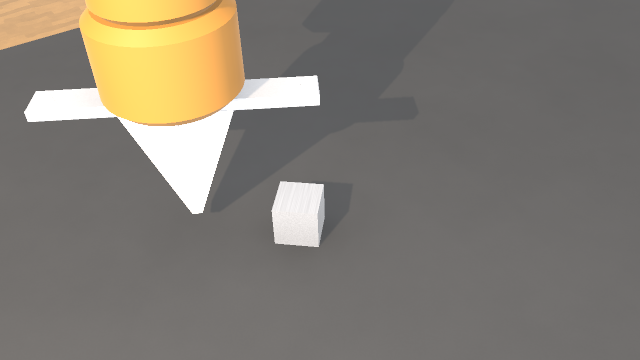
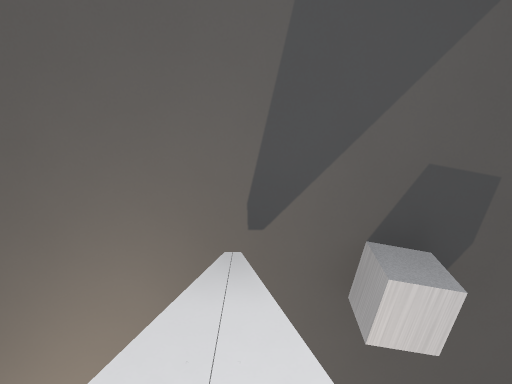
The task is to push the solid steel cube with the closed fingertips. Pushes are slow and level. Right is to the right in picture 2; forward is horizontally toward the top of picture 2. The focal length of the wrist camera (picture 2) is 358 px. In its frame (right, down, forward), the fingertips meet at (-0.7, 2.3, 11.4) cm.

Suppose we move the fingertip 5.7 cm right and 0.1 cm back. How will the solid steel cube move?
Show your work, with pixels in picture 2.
The push goes from (233, 263) to (412, 268).
In picture 2, it goes mostly right.
The center of mass is at (400, 295). Projected to the push's height, it's at (398, 291).
The push's line passes above the center of mass.
Pushing right, above the center of mass, turns it clockwise.
Answer: It slides, and turns clockwise by about 45° (seen from above).
